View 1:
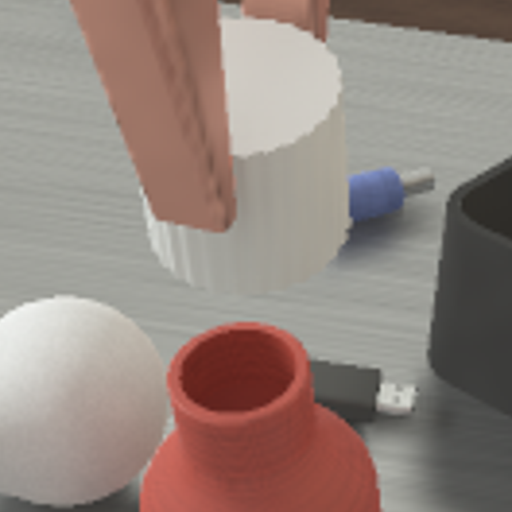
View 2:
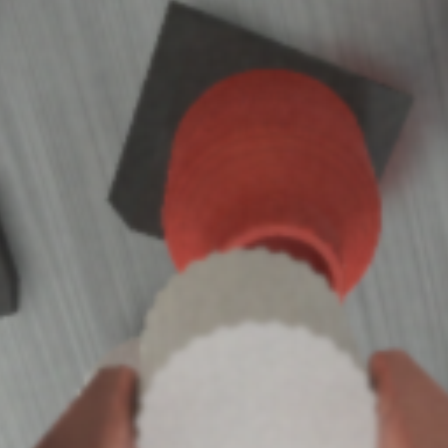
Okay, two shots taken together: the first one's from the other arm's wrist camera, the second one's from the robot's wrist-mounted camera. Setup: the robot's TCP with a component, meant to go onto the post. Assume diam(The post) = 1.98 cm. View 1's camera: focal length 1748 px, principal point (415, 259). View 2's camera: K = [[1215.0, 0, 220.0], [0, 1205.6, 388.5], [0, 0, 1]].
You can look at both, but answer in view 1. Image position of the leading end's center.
(250, 222)
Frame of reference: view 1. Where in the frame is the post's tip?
(238, 370)
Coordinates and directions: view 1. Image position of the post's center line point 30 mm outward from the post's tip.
(209, 203)
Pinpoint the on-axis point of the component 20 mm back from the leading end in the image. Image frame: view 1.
(236, 105)
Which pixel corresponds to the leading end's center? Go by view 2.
(246, 346)
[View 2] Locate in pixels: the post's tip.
(277, 288)
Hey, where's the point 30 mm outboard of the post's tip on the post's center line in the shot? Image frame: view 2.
(284, 389)
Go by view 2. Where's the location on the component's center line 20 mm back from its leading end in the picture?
(256, 418)
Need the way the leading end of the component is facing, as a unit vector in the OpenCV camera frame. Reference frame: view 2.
[-0.04, -0.43, 0.90]
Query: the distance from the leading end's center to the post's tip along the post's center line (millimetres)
24 mm
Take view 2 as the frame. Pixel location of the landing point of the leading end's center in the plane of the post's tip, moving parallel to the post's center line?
(244, 270)
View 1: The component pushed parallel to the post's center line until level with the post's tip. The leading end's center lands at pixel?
(269, 351)
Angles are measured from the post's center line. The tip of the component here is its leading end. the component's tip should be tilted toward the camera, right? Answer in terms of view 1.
yes
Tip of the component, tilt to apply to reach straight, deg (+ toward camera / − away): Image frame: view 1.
4°
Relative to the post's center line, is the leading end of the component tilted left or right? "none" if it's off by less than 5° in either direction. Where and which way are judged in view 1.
none
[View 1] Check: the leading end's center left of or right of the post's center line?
Right
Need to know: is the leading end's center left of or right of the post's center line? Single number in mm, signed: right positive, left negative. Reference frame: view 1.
+5
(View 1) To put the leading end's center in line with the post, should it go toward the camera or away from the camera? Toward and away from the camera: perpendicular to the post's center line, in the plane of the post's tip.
Toward
